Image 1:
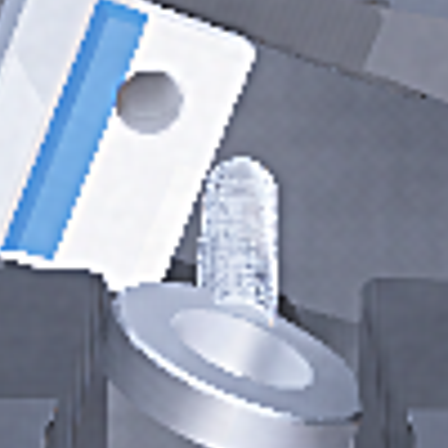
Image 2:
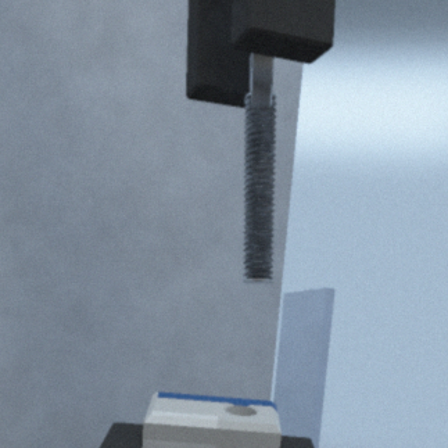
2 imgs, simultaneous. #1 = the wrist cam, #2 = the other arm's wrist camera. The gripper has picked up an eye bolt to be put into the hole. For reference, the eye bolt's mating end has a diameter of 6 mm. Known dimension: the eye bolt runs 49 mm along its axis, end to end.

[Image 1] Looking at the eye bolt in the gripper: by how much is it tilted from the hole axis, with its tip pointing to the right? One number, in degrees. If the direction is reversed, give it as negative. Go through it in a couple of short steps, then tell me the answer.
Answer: Tip at (240, 191)
30 mm back along its center line: (234, 319)
If it were straight, that would be at (343, 325)
The difference has a component of 105.6 px to the left
At about 13.79 px/mm, that's 105.6 / 13.79 = 7.7 mm
Its back end leans asin(7.7 / 30) = 15° that way, so its tip points to the right
Answer: 15
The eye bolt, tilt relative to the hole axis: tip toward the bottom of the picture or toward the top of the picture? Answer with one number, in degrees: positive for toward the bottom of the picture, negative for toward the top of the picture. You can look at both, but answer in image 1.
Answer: 2
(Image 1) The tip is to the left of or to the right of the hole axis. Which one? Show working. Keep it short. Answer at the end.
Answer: Tip at (240, 191), hole at (150, 103)
Gap along the axis ≈ 26.5 mm
Pushed straight in, it lands at (173, 102)
Its miss has a component of 23.1 px to the right
Scale that way ≈ 10.33 px/mm
Offset = 23.1 / 10.33 = 2.2 mm
Answer: Right
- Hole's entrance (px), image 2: (241, 409)
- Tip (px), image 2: (258, 282)
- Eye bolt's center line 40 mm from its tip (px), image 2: (261, 59)
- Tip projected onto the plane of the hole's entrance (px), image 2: (245, 413)
